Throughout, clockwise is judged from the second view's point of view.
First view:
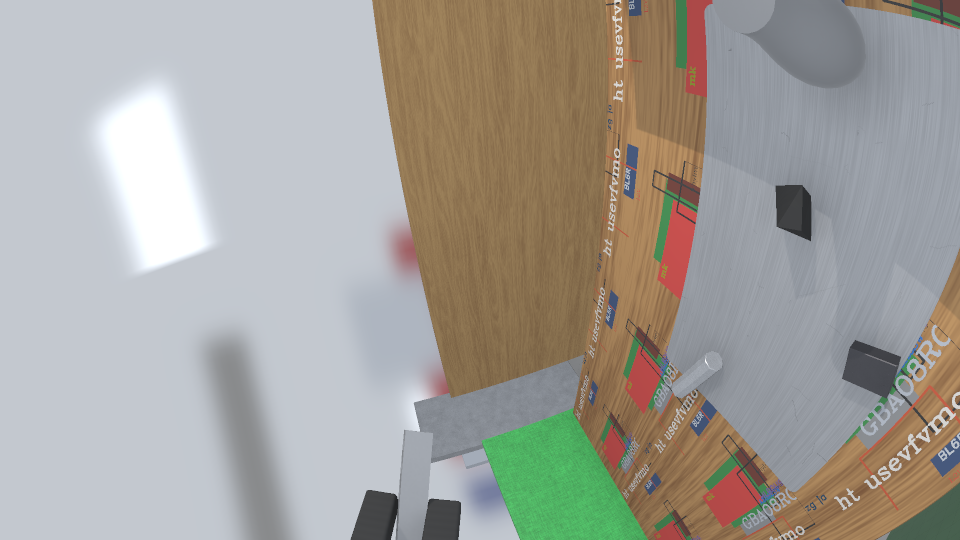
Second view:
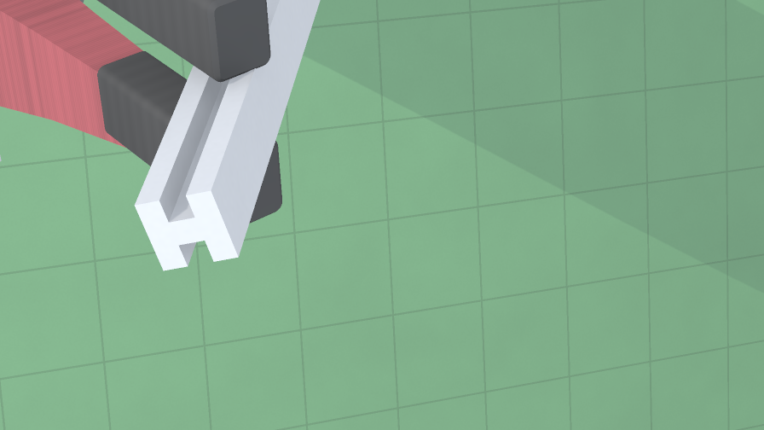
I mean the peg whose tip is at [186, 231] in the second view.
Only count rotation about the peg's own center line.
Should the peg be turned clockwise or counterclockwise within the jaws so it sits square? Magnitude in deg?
15° clockwise
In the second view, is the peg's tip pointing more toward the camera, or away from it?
toward
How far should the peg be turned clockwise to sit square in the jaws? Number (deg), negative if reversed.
15
